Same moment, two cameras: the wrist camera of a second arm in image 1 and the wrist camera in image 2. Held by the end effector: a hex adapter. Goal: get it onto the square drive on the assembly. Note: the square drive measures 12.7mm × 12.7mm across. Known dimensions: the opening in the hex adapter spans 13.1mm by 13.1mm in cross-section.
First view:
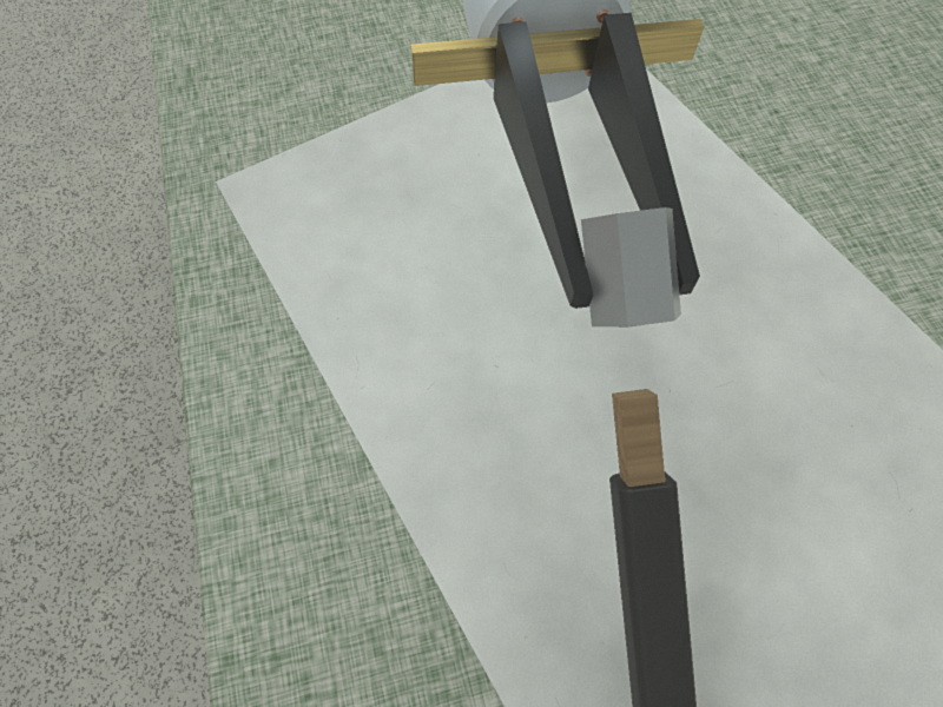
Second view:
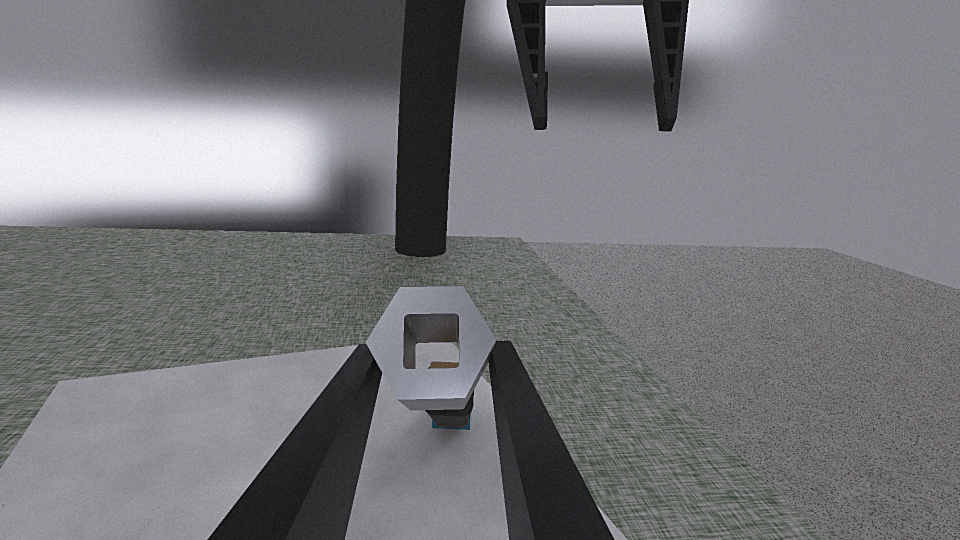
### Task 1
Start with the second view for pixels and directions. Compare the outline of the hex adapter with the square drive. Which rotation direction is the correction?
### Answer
Clockwise
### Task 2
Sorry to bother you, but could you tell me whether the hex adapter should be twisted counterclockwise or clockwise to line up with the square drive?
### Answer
Clockwise
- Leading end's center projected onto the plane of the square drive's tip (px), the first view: [643, 394]
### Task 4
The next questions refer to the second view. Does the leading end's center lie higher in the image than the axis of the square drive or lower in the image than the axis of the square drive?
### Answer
Higher
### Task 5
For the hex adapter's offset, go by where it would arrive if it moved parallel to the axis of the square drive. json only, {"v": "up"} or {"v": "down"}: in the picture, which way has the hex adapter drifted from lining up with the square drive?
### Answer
{"v": "up"}
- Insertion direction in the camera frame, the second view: [-0.04, 0.33, 0.94]
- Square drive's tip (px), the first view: [634, 394]
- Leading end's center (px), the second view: [437, 364]
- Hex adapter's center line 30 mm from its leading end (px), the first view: [628, 230]
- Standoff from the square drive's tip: 24.7 mm
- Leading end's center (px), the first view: [636, 321]
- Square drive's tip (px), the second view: [447, 380]
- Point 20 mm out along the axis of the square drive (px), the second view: [446, 372]
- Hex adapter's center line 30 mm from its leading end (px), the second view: [432, 344]
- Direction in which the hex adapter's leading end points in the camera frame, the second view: [-0.04, 0.33, 0.94]
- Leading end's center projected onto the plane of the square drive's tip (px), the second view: [439, 375]
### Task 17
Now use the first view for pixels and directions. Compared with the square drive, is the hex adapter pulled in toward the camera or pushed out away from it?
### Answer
Pulled in
